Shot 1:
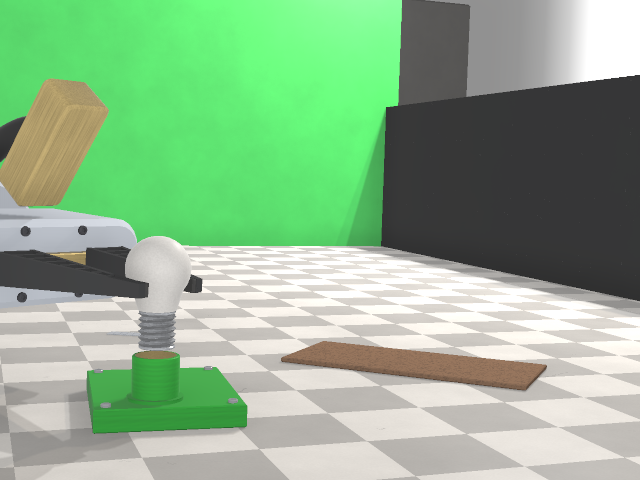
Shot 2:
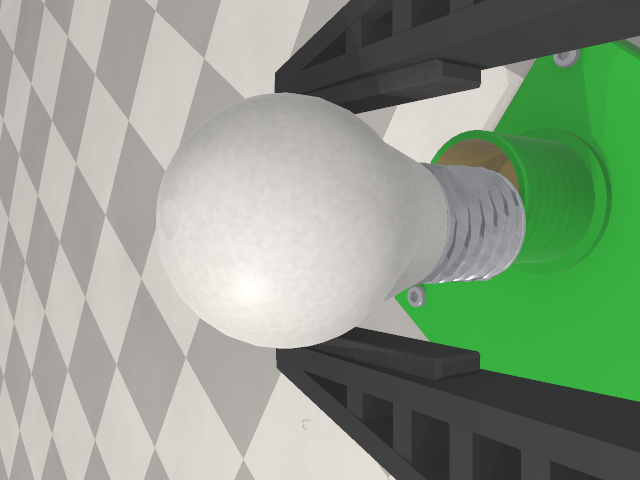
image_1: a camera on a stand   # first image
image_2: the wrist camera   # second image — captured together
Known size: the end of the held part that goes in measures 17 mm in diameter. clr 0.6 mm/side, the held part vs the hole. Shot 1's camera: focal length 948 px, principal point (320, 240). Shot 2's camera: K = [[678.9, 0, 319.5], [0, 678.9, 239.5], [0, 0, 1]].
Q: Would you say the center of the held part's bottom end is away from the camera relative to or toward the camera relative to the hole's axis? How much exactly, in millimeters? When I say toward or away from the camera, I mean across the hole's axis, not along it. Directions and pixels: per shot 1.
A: away, 5.7 mm
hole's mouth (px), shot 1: (156, 354)
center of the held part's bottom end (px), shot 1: (156, 347)
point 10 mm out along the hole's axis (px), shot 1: (156, 332)
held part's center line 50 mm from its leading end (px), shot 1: (158, 236)
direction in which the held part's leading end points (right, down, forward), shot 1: [-0.03, 1.00, 0.07]
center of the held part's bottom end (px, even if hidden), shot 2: (480, 224)
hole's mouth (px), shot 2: (469, 197)
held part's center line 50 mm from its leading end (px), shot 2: (169, 219)
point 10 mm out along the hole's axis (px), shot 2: (424, 195)
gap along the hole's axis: 2.2 mm
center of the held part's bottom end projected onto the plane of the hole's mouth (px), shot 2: (489, 224)
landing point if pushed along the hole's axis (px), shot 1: (156, 352)
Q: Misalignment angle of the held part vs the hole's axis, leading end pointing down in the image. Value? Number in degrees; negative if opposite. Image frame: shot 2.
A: 0
